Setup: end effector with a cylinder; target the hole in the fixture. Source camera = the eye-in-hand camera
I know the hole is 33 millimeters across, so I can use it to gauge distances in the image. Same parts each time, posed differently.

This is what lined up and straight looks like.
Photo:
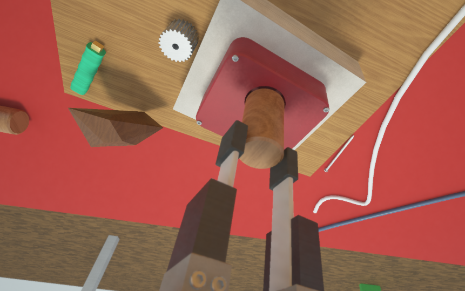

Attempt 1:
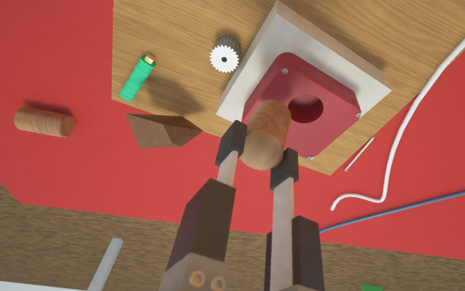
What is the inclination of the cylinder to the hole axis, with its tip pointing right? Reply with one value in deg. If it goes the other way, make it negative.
+7
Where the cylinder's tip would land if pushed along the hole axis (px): (273, 98)
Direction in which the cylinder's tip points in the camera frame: [0.21, -0.51, 0.83]
